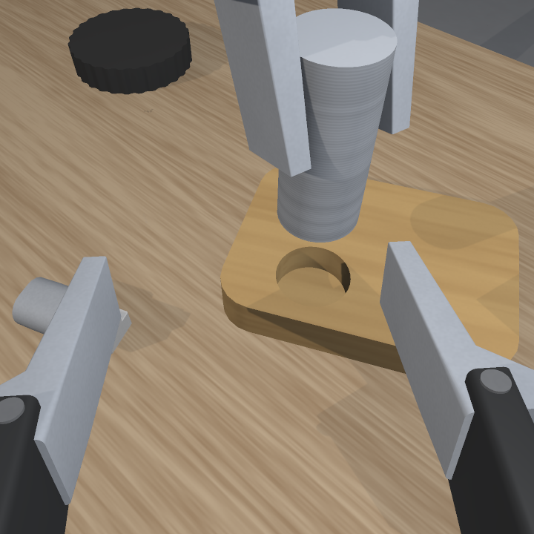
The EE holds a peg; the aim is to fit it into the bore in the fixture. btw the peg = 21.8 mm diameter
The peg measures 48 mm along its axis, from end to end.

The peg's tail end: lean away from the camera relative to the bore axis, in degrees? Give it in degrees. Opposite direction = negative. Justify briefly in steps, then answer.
Lower end at (317, 211)
30 mm back along its center line: (329, 117)
If it were straight, that would be at (329, 117)
The difference has a component of 0.0 px away from the camera
At about 2.77 px/mm, that's 0.0 / 2.77 = 0.0 mm
Its tail end leans asin(0.0 / 30) = 0° that way
Final answer: 0
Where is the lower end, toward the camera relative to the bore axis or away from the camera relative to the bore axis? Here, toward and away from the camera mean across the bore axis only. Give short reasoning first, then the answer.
Lower end at (317, 211), bore at (313, 275)
Gap along the axis ≈ 26.9 mm
Pushed straight in, it lands at (310, 272)
Its miss has a component of 3.0 px away from the camera
Scale that way ≈ 2.58 px/mm
Offset = 3.0 / 2.58 = 1.2 mm
Final answer: away
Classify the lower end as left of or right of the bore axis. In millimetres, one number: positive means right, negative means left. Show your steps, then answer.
Lower end at (317, 211), bore at (313, 275)
Gap along the axis ≈ 26.9 mm
Pushed straight in, it lands at (310, 272)
Its miss has a component of 3.4 px left
Scale that way ≈ 3.25 px/mm
Offset = 3.4 / 3.25 = 1.0 mm
Final answer: -1.0
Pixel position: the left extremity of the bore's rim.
(276, 270)
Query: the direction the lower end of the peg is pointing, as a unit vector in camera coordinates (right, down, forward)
[-0.01, 0.61, 0.79]
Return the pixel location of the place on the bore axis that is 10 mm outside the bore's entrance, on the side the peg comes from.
(315, 255)
